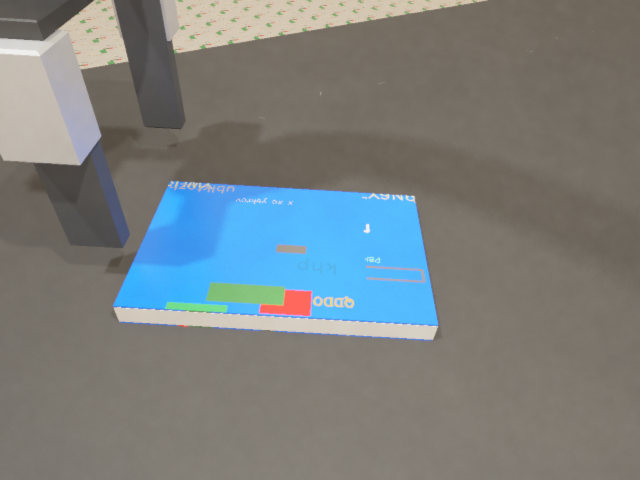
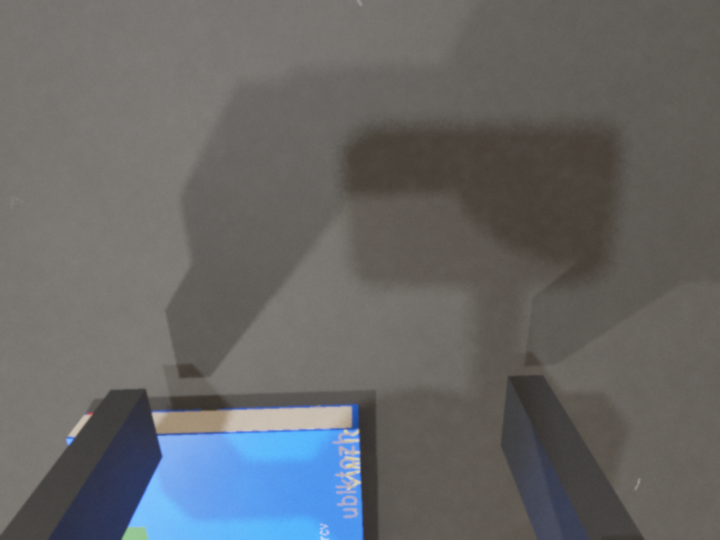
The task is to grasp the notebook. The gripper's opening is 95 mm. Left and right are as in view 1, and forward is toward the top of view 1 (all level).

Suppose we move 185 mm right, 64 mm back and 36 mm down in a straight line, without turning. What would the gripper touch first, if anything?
The notebook
